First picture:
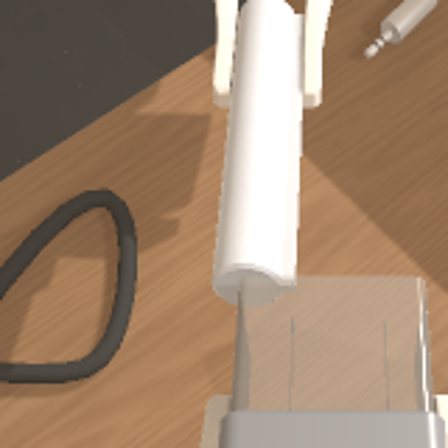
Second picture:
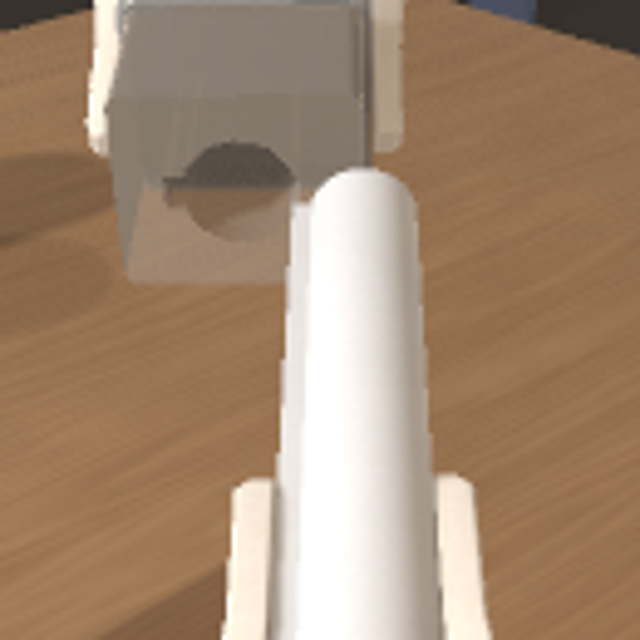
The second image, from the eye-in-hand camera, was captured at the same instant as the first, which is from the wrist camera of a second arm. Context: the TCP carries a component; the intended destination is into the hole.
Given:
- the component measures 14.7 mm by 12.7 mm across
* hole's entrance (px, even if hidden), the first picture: [332, 321]
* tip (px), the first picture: [247, 288]
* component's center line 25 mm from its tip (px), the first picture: [255, 184]
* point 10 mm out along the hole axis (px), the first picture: [332, 275]
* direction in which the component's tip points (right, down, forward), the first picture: [-0.01, 0.85, -0.53]
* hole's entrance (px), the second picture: [239, 192]
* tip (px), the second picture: [363, 211]
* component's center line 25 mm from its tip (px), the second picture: [364, 340]
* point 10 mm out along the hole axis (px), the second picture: [235, 236]
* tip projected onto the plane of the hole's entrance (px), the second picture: [362, 184]
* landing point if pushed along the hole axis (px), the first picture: [245, 318]

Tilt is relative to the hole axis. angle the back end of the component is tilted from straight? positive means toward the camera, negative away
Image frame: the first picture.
-1.5°
